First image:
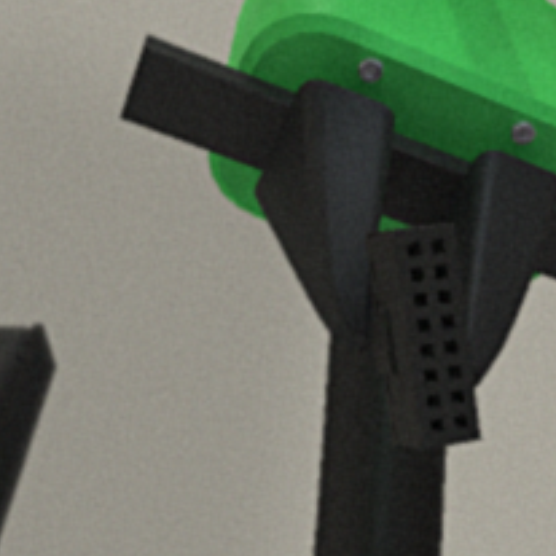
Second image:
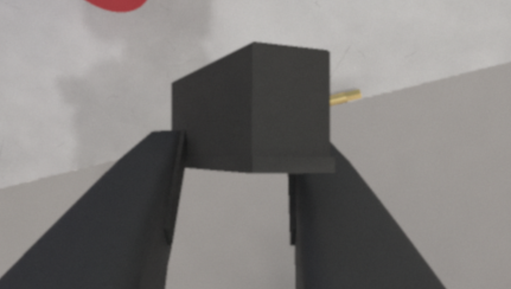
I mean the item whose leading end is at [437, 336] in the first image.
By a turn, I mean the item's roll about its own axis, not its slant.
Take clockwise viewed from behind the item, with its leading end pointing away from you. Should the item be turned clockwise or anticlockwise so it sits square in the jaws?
Anticlockwise

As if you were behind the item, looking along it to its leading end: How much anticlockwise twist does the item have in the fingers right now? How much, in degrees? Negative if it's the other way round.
-26

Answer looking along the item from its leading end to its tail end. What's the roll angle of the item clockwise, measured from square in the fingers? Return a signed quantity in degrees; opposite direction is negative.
-26

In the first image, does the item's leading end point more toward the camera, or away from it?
Toward
